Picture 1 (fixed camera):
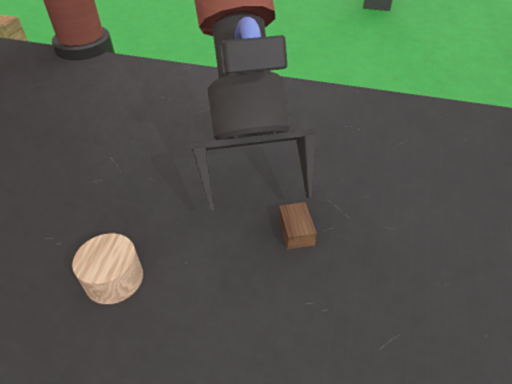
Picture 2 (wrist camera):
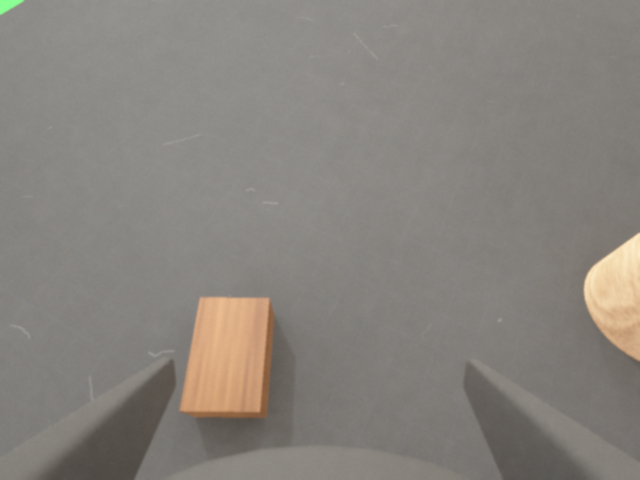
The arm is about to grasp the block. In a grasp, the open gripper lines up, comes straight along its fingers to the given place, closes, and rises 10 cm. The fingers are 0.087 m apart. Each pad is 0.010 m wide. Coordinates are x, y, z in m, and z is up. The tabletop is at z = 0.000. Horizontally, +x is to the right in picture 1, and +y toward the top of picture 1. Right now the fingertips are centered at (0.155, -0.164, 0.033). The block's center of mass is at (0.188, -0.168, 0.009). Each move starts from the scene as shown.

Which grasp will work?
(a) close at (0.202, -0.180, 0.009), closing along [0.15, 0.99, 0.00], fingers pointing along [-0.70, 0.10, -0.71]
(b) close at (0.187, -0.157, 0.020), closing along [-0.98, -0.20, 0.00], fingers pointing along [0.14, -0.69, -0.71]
(b)

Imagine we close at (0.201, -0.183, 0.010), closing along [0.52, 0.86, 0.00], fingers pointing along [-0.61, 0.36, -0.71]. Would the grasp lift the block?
No.

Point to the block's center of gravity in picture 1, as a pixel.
(296, 225)

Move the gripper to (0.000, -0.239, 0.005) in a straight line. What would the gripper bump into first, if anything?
The cylinder

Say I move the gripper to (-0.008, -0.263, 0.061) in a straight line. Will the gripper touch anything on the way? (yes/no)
no

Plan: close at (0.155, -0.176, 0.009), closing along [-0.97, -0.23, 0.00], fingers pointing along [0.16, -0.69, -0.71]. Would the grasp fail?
Yes

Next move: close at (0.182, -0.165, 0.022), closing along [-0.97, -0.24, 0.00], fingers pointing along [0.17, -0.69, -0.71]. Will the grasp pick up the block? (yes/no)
no

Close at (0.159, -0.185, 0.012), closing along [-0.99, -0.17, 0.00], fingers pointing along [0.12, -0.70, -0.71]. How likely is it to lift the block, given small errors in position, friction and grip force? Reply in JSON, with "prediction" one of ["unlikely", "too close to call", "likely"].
{"prediction": "too close to call"}

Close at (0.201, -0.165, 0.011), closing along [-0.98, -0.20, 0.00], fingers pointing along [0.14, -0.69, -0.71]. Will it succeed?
Yes

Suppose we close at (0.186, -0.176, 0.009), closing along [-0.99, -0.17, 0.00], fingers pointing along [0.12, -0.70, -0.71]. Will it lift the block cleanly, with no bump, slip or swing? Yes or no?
Yes

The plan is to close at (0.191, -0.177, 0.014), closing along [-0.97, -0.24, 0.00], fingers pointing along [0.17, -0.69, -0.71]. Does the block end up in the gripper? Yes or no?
Yes

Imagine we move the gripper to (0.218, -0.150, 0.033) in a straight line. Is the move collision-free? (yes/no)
yes

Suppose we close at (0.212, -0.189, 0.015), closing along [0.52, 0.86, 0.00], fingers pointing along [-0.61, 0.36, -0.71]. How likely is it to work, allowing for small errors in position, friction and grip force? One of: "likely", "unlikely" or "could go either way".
unlikely

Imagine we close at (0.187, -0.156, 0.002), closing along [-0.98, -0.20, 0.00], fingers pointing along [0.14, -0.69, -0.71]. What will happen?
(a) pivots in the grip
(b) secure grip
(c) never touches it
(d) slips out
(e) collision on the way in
e

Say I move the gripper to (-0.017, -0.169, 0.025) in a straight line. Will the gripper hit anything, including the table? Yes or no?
No
